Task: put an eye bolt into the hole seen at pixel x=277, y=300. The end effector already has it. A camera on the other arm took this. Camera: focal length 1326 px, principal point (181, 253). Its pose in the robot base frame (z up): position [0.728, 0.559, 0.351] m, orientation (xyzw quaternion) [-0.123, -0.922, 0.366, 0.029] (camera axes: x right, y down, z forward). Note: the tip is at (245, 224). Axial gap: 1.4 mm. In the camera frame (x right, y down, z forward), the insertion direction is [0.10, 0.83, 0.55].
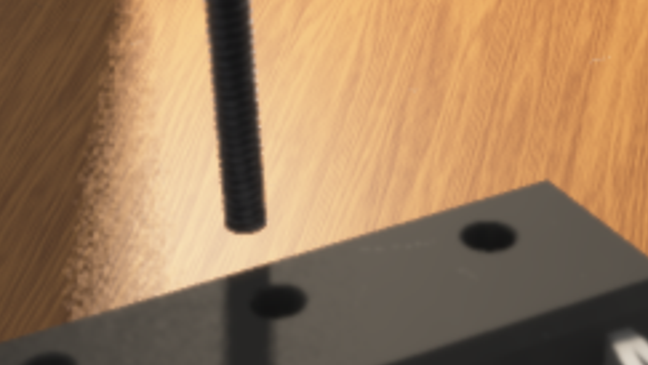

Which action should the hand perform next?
Move the eye bolt 2.8 mm right and 13.1 mm to the near side. Then guide it straight in.
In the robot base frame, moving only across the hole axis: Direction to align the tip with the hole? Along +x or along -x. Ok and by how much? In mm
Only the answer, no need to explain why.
+x, 0.5 mm
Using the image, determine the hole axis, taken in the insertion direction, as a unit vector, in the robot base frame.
[0.00, 0.24, -0.97]
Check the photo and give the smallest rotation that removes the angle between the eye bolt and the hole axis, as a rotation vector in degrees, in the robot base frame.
[0, 0, 0]
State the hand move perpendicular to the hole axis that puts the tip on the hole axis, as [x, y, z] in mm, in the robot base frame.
[0.5, 13.0, 3.3]
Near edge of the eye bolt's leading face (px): (246, 235)
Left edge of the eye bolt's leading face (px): (224, 225)
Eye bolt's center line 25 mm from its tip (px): (228, 15)
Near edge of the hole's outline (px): (279, 317)
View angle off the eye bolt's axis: 58 deg
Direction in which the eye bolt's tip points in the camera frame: [0.10, 0.83, 0.55]
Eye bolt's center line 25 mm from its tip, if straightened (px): (228, 15)
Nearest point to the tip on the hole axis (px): (277, 289)
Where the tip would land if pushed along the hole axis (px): (246, 234)
